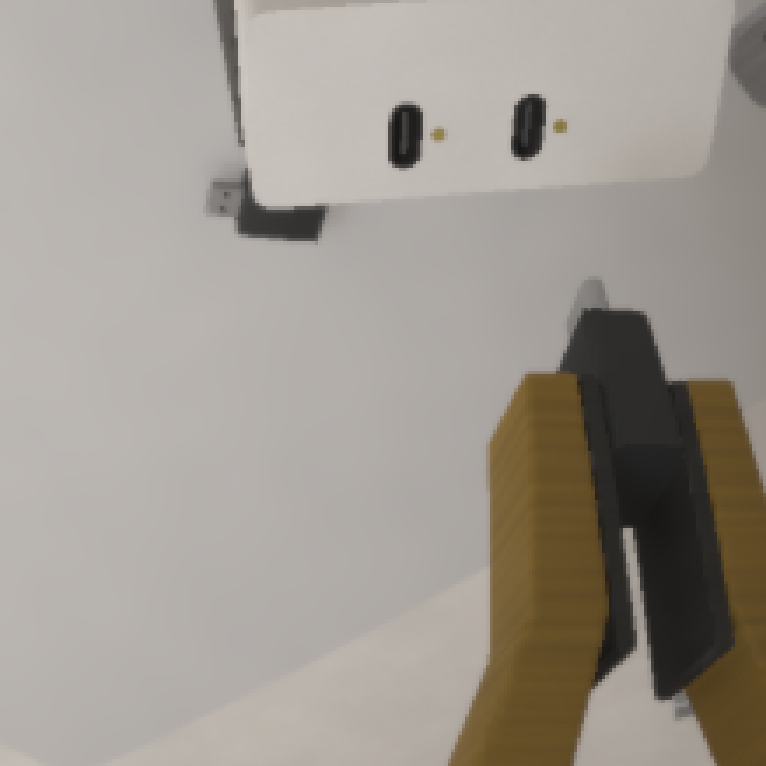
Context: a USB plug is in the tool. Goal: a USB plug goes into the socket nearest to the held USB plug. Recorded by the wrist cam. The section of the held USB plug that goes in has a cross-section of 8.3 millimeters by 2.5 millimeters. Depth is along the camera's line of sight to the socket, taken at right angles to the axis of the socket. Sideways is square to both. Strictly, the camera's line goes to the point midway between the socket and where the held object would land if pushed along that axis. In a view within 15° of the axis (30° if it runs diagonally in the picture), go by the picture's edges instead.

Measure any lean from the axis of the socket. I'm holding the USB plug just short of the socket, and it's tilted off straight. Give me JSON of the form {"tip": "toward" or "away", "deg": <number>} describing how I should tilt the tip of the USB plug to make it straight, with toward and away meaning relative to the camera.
{"tip": "away", "deg": 3}
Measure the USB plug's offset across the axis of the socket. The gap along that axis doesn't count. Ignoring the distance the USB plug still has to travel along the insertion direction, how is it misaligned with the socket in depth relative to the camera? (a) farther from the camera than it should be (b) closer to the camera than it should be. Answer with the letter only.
b
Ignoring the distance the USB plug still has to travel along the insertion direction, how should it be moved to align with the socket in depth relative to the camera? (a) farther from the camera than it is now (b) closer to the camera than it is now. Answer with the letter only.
a
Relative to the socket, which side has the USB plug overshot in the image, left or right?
Left
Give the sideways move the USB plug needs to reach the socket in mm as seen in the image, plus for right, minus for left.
+2.8 mm
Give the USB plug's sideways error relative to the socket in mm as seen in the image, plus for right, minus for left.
-2.8 mm
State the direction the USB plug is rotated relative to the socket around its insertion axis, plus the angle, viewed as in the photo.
clockwise, 7°
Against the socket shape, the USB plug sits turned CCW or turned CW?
CW
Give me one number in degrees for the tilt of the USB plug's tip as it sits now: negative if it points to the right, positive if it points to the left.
-6°
